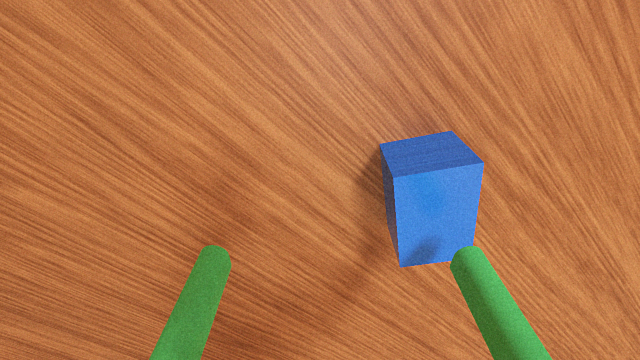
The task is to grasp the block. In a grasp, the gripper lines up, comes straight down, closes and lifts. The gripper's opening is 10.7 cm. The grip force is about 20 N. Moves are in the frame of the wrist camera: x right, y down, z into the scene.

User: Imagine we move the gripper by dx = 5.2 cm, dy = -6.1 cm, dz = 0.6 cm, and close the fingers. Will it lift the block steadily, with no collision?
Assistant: No

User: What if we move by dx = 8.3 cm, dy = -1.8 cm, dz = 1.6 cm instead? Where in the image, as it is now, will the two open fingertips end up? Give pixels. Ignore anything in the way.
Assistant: (393, 217) and (591, 218)

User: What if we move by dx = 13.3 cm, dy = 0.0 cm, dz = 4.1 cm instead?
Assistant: (460, 240) and (629, 240)

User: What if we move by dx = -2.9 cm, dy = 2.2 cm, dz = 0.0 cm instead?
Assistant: (170, 304) and (391, 305)
